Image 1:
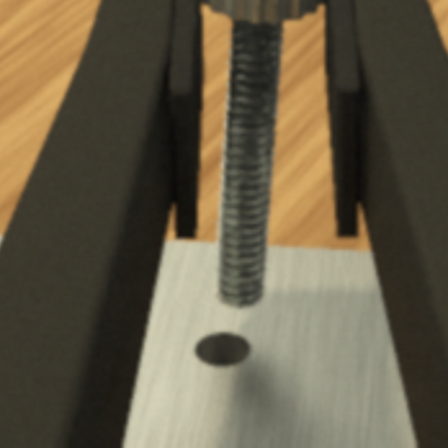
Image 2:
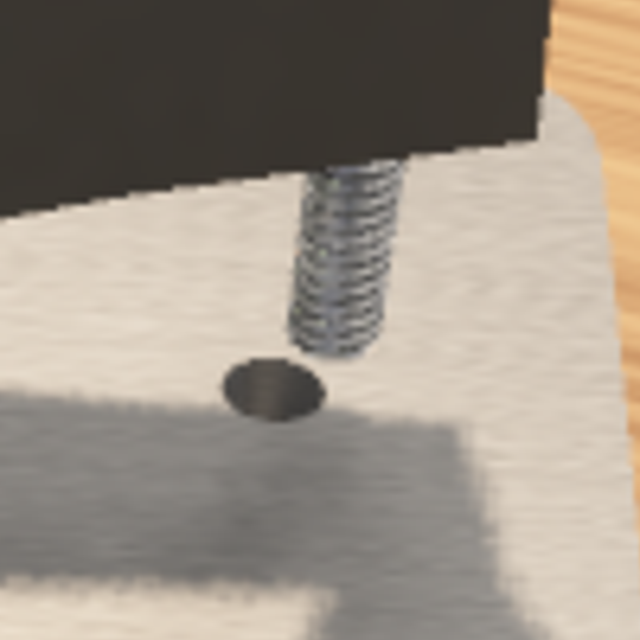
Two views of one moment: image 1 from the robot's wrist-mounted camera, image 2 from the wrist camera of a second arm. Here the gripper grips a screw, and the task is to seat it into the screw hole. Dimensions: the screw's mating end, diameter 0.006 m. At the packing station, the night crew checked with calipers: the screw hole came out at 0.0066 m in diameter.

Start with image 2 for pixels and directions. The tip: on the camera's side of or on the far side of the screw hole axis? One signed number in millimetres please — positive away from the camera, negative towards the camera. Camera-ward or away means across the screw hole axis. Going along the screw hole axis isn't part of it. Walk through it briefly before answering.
Image 2: tip at (332,334), screw hole at (273,389)
Image 1: tip at (238,293), screw hole at (222,349)
Let g be the gap along the axis, d the offset away from image 2's camera, and s the offset to the right in image 2
s ≈ 3.1 mm
In image 2 it looks 3.8 mm out along the axis: 0.8 g + 0.6 d = 3.8
In image 1 it looks 2.0 mm across the axis (right is positive): -0.97 d + 0.26 s = 2.0
Solving: g = 5.7 mm, d = -1.2 mm
So: -1.2
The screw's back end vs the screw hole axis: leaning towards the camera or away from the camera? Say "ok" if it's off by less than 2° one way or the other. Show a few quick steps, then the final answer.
If it were straight, the screw would be seen about 54° from end-on
It's seen about 49° from end-on
Its back end leans 54 - 49 = 5° towards the camera, so its tip points away from the camera
So: Towards
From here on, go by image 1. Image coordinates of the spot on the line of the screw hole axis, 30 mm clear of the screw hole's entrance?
(217,120)
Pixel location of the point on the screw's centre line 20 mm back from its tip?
(249,147)
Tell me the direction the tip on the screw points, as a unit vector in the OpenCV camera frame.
[-0.06, 0.93, 0.37]
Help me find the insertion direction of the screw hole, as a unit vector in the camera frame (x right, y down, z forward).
[0.02, 0.95, 0.33]
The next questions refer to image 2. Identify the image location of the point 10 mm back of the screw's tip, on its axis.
(350,204)
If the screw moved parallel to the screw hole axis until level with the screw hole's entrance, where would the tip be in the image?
(319,408)
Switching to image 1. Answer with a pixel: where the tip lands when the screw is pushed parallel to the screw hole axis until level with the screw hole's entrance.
(239,335)
